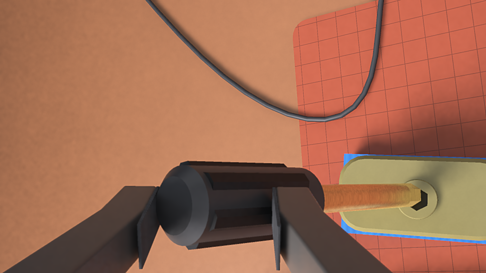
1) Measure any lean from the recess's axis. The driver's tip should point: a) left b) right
a
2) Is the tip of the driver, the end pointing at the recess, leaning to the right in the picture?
Yes
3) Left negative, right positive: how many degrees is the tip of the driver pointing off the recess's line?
25°
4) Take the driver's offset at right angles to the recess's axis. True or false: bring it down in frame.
True
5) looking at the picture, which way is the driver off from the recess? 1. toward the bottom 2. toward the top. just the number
2
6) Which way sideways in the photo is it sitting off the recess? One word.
left
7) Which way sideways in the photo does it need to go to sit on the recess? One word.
right
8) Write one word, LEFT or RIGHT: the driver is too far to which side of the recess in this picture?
LEFT
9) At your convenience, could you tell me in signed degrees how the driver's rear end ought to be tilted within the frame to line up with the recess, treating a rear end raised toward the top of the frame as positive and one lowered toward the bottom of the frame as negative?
+2°
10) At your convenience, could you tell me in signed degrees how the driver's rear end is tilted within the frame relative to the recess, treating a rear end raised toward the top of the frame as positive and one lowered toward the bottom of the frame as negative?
-2°
